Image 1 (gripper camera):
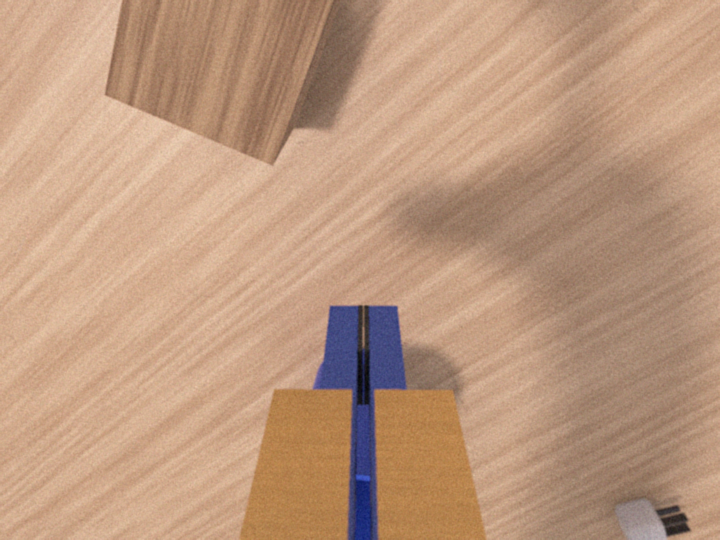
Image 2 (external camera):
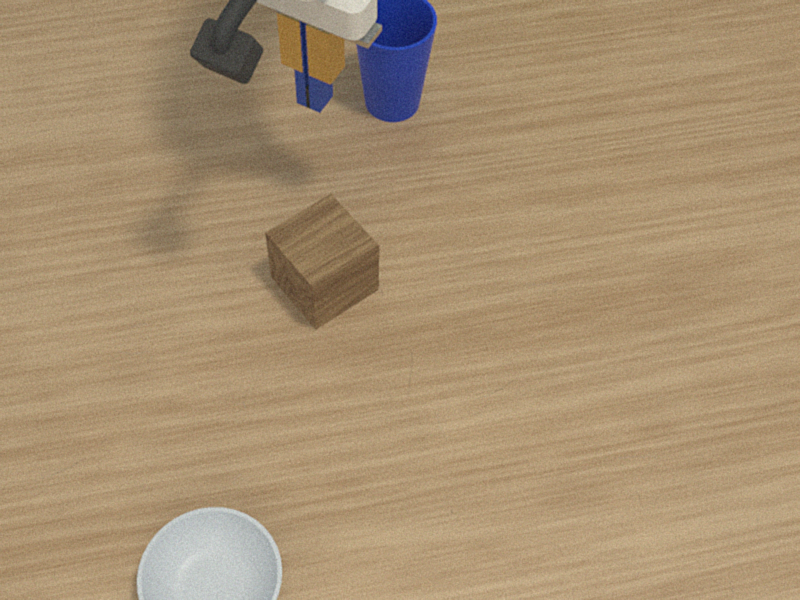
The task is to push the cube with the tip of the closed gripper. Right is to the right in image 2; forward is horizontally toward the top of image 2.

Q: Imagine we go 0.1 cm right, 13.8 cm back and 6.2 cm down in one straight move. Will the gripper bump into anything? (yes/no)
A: yes
